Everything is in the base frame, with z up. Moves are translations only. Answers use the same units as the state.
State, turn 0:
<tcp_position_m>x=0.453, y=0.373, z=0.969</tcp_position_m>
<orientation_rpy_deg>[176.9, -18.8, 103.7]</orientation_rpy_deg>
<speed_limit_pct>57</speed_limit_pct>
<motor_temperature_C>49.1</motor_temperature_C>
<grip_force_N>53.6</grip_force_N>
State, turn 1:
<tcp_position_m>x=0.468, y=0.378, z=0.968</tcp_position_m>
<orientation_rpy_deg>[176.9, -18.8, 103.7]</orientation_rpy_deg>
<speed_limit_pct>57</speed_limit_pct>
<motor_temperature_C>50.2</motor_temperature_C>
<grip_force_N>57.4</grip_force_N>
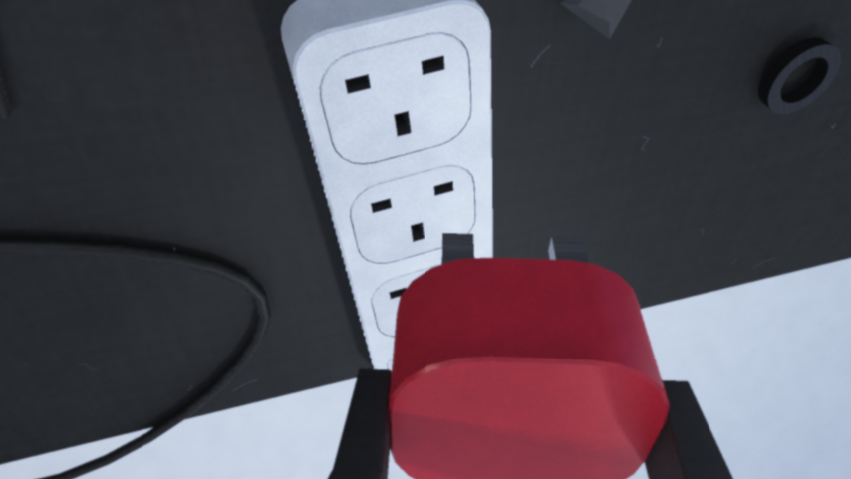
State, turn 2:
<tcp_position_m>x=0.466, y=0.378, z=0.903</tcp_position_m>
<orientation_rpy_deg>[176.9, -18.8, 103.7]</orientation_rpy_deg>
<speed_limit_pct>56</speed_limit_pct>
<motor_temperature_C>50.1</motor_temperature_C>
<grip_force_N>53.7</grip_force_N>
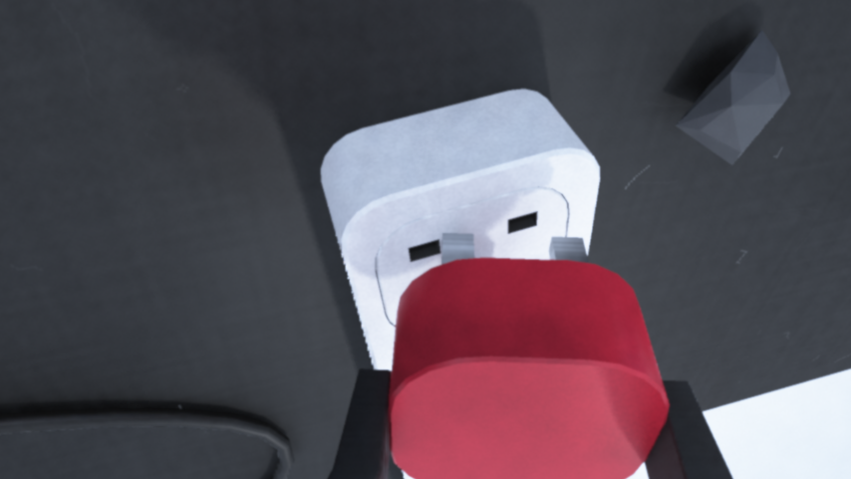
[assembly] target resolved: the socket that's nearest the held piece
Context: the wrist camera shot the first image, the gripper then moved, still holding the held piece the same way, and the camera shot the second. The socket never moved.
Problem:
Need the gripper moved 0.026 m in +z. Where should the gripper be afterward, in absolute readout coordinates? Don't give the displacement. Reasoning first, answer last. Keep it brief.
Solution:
Now at x=0.466, y=0.378, z=0.903
Move by x=0.000, y=0.000, z=0.026
x: 0.466 + 0.000 = 0.466
y: 0.378 + 0.000 = 0.378
z: 0.903 + 0.026 = 0.929
So: x=0.466, y=0.378, z=0.929
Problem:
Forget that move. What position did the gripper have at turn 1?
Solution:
x=0.468, y=0.378, z=0.968
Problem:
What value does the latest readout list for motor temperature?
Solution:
50.1 C
